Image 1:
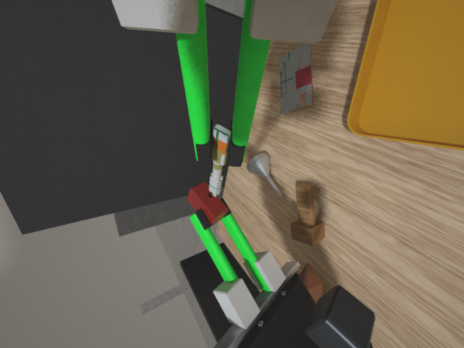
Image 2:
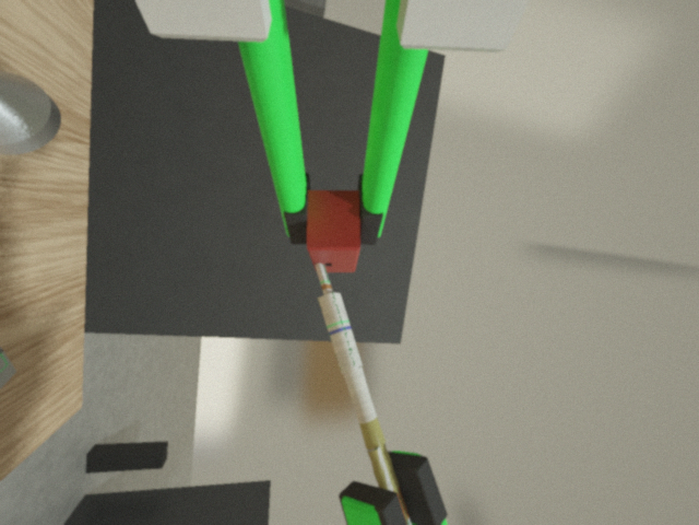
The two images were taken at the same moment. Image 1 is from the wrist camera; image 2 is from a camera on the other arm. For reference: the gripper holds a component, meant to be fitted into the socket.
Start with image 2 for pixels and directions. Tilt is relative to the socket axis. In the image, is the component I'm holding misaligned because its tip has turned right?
No
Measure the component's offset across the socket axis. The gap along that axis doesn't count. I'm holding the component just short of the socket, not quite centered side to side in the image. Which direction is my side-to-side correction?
Rightward.
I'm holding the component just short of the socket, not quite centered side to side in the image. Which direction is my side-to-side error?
Leftward.
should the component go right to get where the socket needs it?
yes
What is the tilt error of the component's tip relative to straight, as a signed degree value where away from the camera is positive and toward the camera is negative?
+3°
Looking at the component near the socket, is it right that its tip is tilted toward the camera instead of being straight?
No
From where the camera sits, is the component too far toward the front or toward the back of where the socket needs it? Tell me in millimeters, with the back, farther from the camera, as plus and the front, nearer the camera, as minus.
-1.8 mm
